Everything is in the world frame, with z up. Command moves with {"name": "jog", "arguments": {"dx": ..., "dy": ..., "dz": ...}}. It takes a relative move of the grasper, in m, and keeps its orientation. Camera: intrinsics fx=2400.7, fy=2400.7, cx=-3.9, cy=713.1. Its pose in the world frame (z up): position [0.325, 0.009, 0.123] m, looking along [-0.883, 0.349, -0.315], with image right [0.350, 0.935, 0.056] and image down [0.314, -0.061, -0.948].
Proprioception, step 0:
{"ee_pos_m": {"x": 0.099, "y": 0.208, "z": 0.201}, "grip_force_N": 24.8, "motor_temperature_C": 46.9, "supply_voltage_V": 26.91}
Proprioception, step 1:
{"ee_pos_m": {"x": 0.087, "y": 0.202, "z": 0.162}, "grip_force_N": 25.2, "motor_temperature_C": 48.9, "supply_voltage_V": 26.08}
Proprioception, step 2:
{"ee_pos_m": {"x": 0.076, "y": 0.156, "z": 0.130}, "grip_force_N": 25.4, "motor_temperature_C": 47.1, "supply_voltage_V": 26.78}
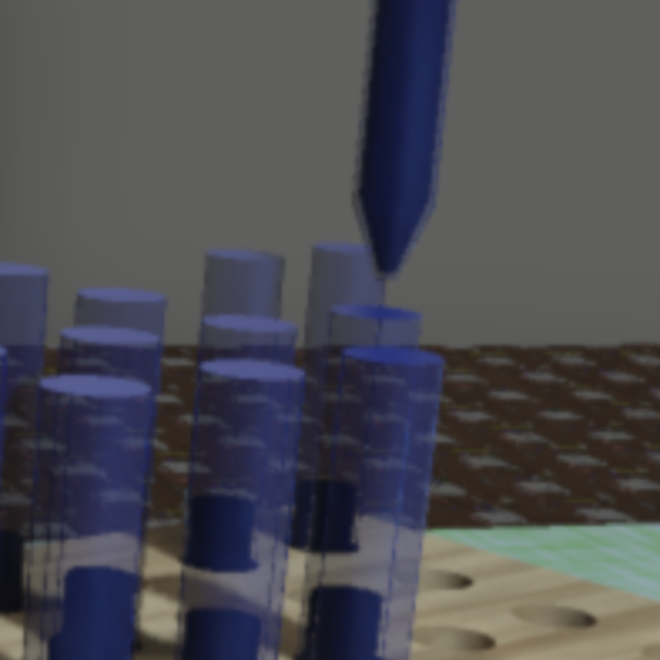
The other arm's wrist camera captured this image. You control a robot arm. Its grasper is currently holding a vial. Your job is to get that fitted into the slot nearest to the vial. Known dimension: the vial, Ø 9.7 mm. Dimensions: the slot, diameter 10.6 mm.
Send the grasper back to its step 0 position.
{"name": "jog", "arguments": {"dx": 0.023, "dy": 0.052, "dz": 0.071}}
